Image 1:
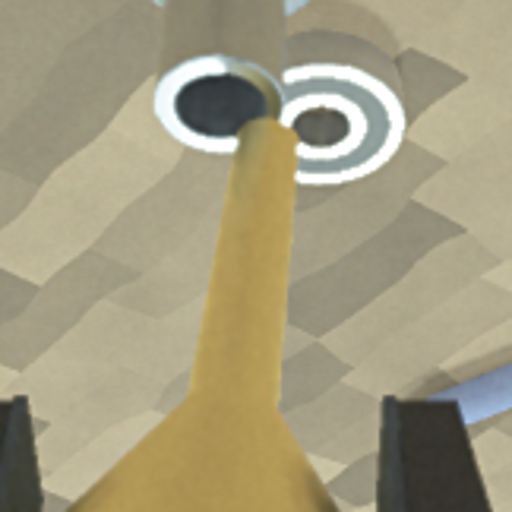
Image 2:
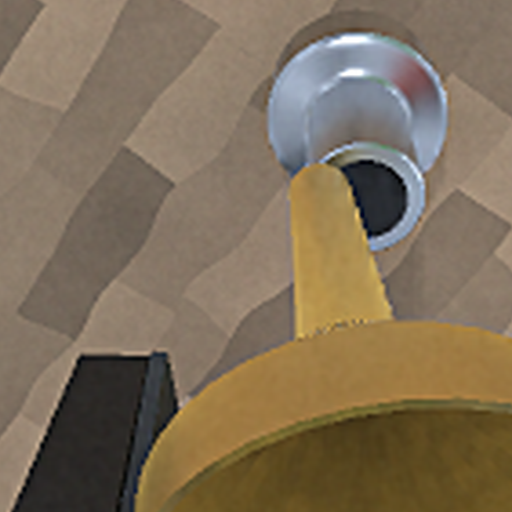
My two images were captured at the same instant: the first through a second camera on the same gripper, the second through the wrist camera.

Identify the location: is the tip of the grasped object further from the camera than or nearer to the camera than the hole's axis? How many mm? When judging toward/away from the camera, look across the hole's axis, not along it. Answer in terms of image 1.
Further, 3.0 mm
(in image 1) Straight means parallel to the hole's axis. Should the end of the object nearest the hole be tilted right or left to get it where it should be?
left
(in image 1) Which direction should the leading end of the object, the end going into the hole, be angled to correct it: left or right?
left
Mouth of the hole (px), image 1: (219, 107)
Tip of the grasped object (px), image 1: (267, 141)
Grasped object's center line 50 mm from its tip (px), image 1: (228, 432)
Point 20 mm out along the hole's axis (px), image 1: (214, 210)
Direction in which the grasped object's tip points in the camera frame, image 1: [0.09, -0.78, 0.62]
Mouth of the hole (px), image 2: (365, 200)
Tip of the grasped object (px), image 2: (319, 191)
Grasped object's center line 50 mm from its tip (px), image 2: (355, 380)
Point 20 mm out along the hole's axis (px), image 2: (370, 259)
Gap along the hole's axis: 3.6 mm
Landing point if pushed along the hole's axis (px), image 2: (319, 182)
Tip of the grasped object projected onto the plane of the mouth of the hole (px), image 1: (268, 123)
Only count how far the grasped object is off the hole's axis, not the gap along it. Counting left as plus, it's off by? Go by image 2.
7.0 mm
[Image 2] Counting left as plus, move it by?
-7.0 mm
